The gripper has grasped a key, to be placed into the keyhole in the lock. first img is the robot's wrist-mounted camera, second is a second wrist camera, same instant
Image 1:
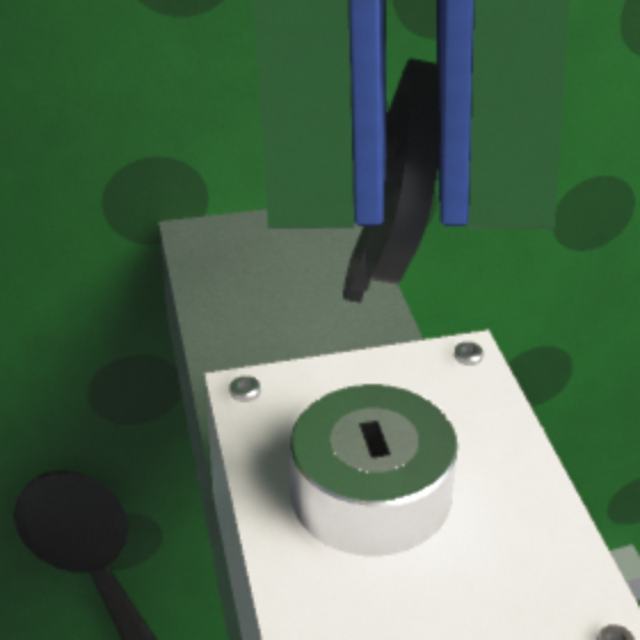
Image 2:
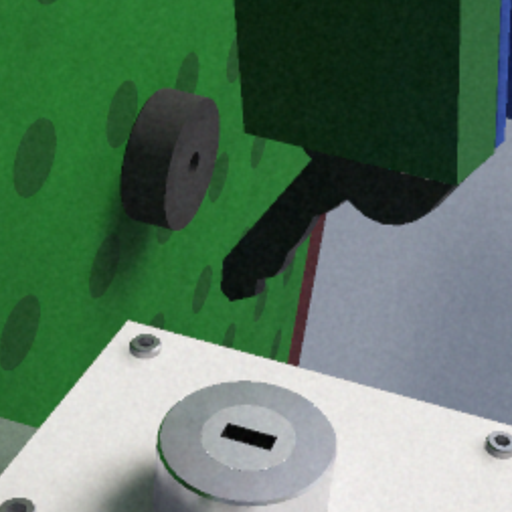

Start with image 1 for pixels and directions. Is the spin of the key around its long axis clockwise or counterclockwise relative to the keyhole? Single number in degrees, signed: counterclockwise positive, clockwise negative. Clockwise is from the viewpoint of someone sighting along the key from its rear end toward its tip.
-17

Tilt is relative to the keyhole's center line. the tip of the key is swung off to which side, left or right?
left

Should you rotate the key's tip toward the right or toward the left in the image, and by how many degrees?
Toward the right, 10°

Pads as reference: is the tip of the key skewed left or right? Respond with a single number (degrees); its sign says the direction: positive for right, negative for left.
-13

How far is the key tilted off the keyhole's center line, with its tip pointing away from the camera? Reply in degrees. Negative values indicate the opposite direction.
+28

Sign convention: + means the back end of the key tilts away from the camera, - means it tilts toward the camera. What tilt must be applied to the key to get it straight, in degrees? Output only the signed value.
+28

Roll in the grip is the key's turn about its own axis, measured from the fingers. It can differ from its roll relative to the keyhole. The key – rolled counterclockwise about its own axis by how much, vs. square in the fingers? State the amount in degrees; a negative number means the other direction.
-4

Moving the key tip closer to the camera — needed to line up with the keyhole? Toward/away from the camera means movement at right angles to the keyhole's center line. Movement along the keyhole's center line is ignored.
Yes

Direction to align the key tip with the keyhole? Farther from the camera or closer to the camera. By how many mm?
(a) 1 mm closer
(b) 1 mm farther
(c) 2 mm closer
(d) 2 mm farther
c

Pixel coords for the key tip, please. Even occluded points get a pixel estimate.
(351, 292)

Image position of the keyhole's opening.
(374, 439)

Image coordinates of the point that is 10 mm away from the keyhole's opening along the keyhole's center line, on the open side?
(377, 384)

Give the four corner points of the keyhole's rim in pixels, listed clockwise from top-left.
(358, 423), (377, 420), (391, 455), (371, 459)

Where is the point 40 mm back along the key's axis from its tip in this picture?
(424, 123)

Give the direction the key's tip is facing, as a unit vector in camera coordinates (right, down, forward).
[-0.22, 0.43, 0.88]

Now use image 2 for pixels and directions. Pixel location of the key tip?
(230, 293)

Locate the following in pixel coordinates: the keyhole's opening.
(248, 436)

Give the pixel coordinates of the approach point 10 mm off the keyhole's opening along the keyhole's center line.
(256, 375)

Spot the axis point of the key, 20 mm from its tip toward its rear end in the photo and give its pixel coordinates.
(333, 180)

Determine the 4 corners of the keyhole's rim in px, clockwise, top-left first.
(227, 422), (277, 437), (270, 451), (219, 436)

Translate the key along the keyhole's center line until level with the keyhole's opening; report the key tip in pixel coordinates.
(215, 445)

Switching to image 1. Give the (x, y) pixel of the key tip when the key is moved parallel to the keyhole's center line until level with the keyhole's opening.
(346, 426)
